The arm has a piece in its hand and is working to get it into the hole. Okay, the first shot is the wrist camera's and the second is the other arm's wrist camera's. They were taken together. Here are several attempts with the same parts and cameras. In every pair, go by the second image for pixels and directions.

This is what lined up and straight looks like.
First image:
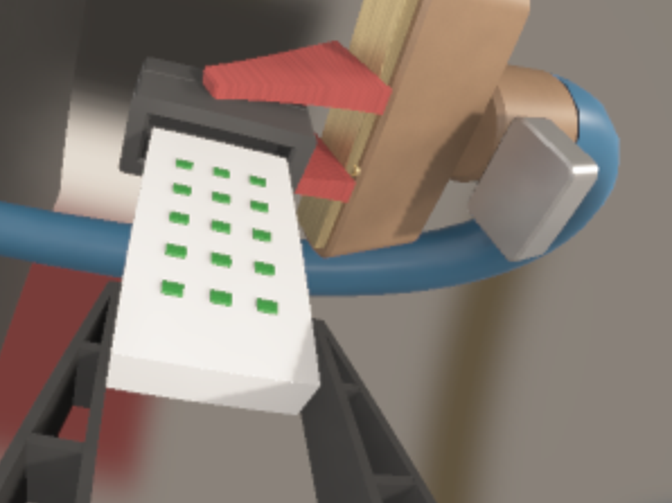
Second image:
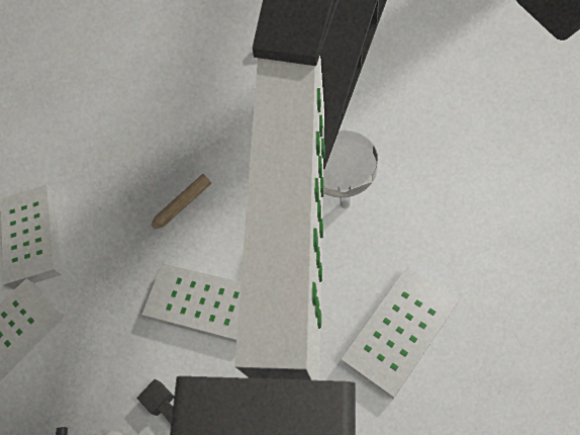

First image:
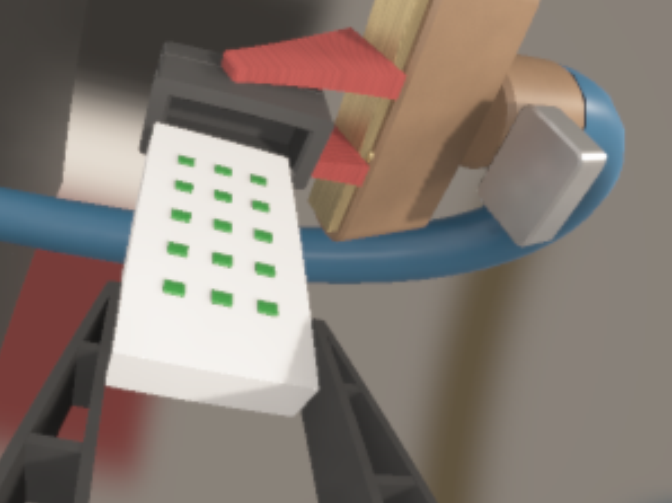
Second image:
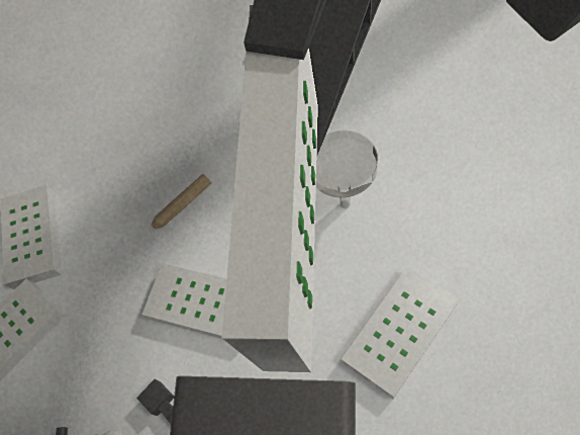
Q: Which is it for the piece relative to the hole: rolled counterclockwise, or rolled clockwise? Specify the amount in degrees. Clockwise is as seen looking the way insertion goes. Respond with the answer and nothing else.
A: Clockwise, 2 degrees
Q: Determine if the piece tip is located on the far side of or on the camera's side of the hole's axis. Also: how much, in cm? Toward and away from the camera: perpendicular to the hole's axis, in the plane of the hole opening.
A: Far side, 0.57 cm
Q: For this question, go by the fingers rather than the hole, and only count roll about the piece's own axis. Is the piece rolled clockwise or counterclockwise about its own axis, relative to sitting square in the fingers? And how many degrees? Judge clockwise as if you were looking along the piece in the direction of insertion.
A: Clockwise, 2 degrees
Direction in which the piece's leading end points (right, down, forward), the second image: [-0.05, 0.93, -0.36]
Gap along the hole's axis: 0.92 cm

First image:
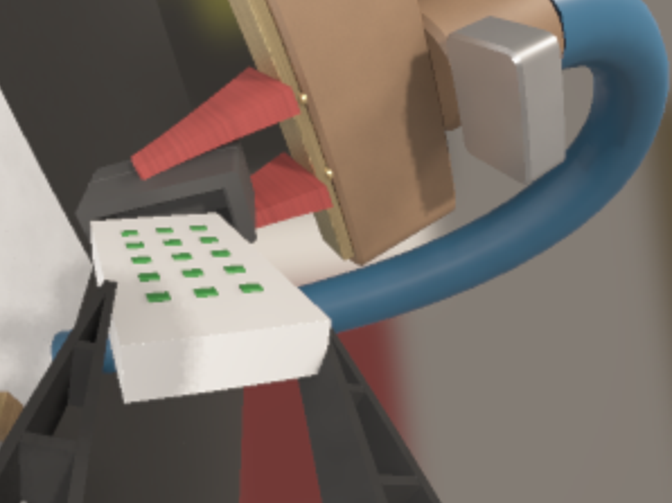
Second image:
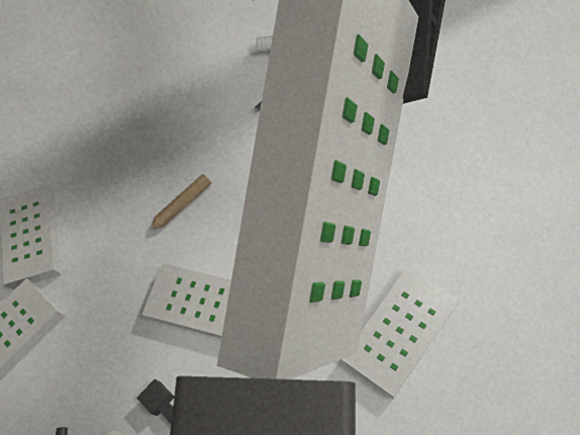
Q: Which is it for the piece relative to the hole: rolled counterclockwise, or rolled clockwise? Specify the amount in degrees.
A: Clockwise, 19 degrees
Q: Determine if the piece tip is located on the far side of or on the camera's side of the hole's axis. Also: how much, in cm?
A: Far side, 0.16 cm
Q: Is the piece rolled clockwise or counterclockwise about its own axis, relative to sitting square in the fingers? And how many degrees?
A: Counterclockwise, 13 degrees
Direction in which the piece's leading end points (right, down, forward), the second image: [-0.17, 0.98, 0.05]
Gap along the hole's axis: 0.87 cm

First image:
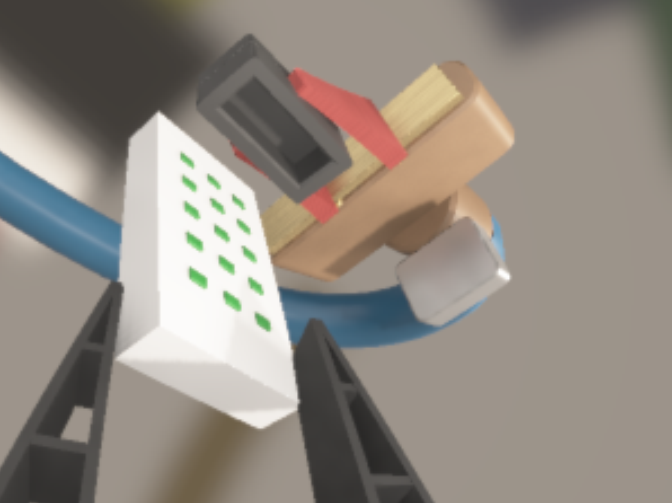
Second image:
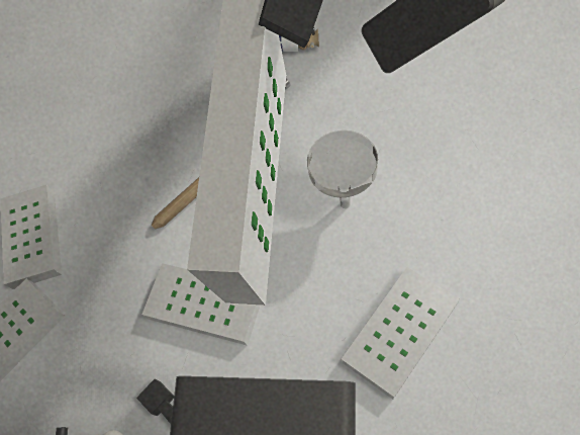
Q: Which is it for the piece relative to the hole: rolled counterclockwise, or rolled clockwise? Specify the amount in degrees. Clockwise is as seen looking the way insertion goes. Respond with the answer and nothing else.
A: 0 degrees
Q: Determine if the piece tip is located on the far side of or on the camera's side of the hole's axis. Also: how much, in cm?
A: Far side, 2.78 cm
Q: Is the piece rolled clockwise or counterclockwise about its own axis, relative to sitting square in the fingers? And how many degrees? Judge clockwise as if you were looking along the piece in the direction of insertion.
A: Clockwise, 31 degrees
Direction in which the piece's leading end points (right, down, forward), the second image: [-0.08, 0.96, -0.28]
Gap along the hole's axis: 3.12 cm

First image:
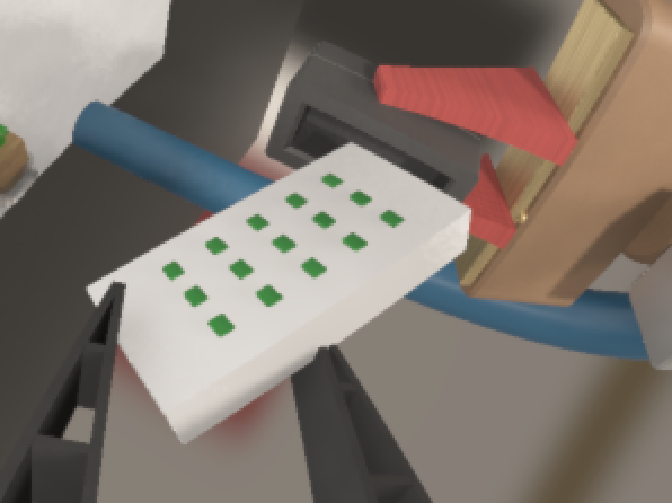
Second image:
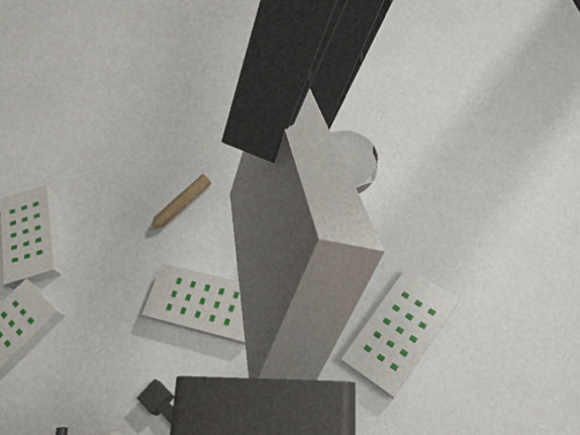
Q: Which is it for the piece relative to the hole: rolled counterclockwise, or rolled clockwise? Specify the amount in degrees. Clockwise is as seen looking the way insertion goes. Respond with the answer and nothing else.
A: Counterclockwise, 26 degrees
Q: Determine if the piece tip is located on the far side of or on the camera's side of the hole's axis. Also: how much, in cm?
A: Camera's side, 1.25 cm
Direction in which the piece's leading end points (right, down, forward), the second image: [0.12, 0.60, -0.79]
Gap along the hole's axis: 1.22 cm

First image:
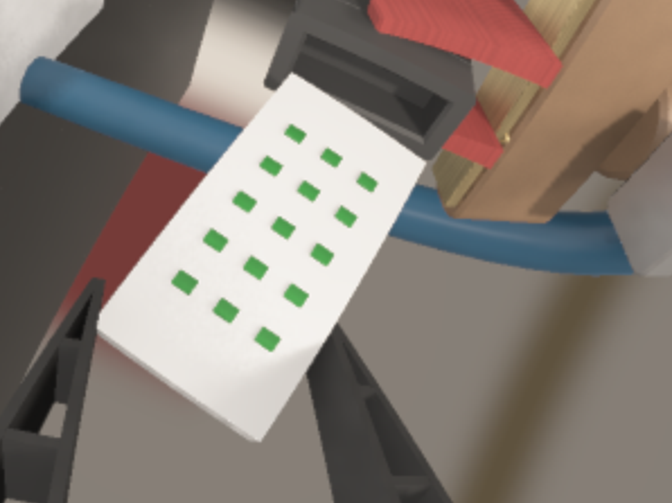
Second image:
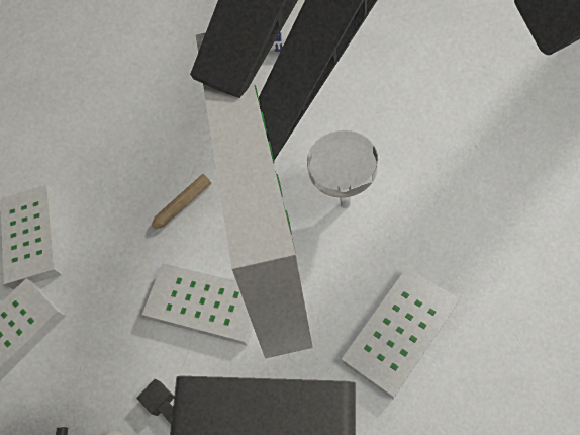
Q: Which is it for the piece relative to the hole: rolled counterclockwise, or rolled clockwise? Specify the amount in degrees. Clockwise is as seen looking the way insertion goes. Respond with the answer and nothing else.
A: 0 degrees
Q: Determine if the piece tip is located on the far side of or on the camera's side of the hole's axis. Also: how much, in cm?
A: Far side, 0.26 cm
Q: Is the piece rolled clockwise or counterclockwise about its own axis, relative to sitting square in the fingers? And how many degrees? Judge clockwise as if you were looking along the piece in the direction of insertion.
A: Counterclockwise, 7 degrees
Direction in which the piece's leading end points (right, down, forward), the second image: [0.18, 0.78, -0.59]
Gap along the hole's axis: 1.89 cm
